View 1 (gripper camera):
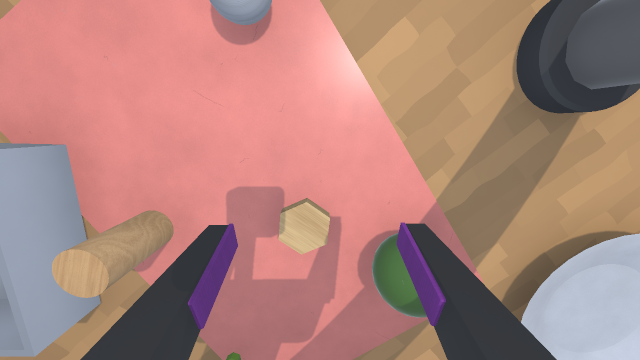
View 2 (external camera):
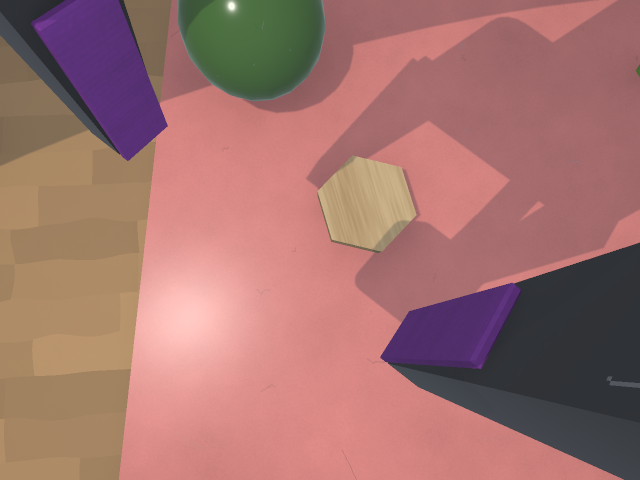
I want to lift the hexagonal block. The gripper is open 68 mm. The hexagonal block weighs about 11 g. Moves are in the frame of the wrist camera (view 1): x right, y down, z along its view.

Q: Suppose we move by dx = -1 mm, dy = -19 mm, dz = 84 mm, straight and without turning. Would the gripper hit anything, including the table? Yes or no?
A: No

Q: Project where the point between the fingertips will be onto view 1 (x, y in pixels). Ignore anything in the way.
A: (317, 184)

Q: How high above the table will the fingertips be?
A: 17 mm
